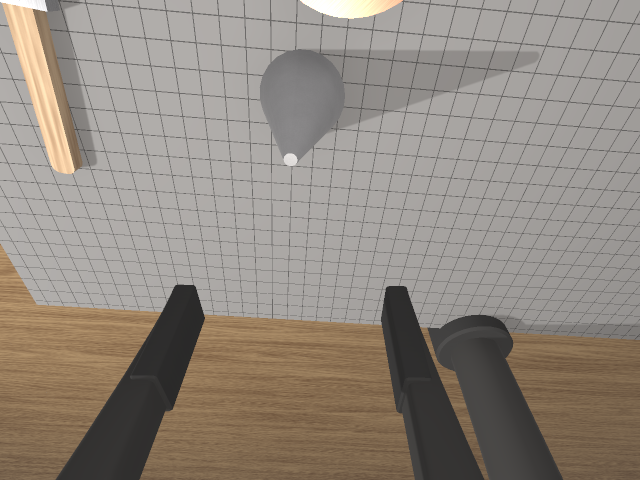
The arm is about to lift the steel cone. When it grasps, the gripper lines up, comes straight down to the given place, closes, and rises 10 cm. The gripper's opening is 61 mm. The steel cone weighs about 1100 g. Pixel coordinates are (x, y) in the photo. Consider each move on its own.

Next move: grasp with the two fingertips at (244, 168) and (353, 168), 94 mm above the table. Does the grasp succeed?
No.

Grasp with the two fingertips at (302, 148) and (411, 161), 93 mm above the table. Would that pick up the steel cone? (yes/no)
no
